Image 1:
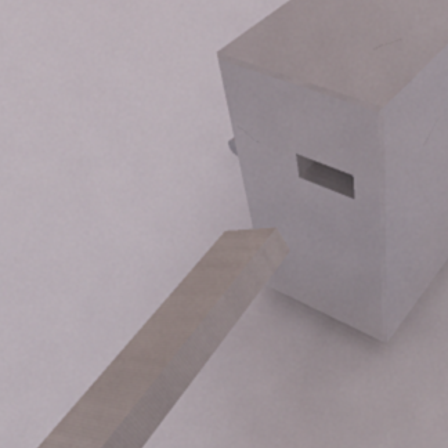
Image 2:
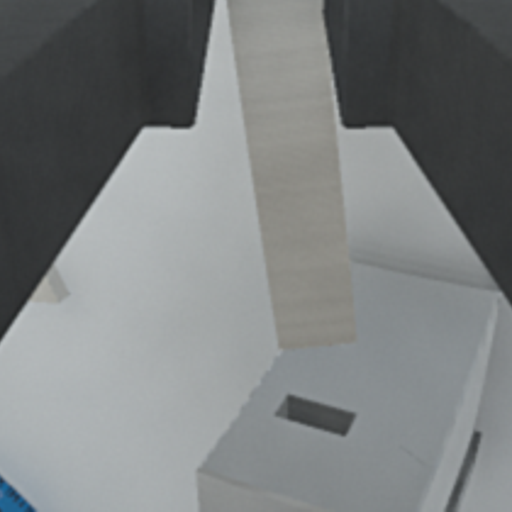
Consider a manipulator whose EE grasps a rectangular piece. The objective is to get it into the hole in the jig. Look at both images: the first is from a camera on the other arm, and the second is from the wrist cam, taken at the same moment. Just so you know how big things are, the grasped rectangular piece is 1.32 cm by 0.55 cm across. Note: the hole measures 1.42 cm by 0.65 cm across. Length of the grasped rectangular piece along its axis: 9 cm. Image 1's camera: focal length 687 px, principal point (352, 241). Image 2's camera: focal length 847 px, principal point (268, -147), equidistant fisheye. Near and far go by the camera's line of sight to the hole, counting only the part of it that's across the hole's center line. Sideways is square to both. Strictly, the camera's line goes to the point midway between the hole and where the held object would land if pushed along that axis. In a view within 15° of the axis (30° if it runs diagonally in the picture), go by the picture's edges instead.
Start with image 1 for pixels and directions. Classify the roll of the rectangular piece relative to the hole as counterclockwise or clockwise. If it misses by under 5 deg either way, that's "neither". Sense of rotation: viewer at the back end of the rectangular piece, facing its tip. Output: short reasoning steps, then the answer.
Across its tip, its midline runs from (250, 228) to (264, 250)
Matched to the hole, that would run from (256, 228) to (259, 249)
So it's rolled about 25° counterclockwise
Answer: counterclockwise

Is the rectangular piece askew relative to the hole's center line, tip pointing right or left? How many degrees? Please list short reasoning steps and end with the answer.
Tip at (257, 239)
30 mm back along its center line: (159, 360)
If it were straight, that would be at (143, 354)
The difference has a component of 15.8 px right
At about 6.27 px/mm, that's 15.8 / 6.27 = 2.5 mm
Its back end leans asin(2.5 / 30) = 5° that way, so its tip points left
Answer: 5 deg left

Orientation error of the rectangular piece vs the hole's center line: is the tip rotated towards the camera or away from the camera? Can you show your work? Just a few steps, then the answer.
If it were straight, the rectangular piece would be seen about 60° from end-on
It's seen about 56° from end-on
Its back end leans 60 - 56 = 4° towards the camera, so its tip points away from the camera
Answer: away

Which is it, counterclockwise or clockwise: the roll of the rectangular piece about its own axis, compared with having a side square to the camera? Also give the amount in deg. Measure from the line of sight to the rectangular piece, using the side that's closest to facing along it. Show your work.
Across its tip, its midline runs from (250, 228) to (264, 250)
Square to the camera, that would run from (246, 230) to (269, 248)
So it's rolled about 32° clockwise
Answer: 32 deg clockwise
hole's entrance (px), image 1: (325, 176)
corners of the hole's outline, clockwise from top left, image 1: (295, 153), (353, 175), (354, 199), (298, 177)
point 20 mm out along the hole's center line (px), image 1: (266, 236)
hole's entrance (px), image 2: (315, 414)
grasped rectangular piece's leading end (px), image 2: (317, 337)
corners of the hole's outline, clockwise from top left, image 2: (287, 393), (357, 413), (345, 436), (273, 415)
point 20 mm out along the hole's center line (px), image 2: (319, 342)
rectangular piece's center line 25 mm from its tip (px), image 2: (303, 222)
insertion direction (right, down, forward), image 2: [0.00, 0.98, 0.19]
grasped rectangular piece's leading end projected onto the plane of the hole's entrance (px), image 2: (313, 418)
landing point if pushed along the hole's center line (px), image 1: (324, 172)
